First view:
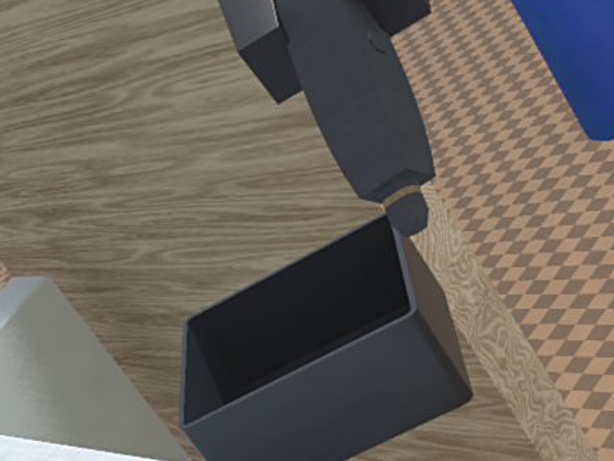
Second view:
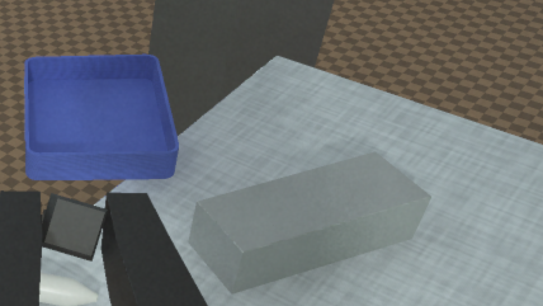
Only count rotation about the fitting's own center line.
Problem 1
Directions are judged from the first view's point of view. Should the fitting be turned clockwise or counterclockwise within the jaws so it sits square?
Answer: Clockwise
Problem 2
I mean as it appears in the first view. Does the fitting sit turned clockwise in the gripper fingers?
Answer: No
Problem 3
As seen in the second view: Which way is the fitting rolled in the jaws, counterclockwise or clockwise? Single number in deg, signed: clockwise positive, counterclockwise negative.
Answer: 15
